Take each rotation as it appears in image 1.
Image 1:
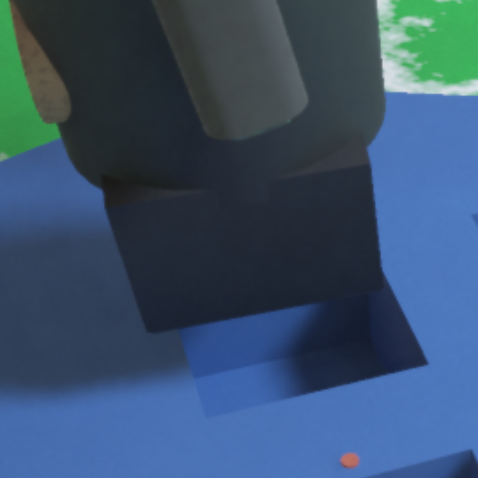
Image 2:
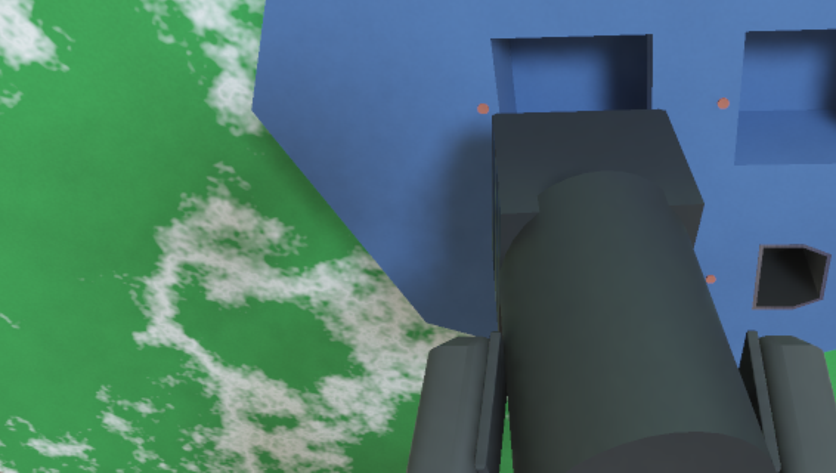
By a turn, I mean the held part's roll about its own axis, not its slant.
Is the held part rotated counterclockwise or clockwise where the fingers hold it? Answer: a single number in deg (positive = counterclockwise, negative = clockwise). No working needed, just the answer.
-7
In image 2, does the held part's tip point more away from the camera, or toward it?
Away
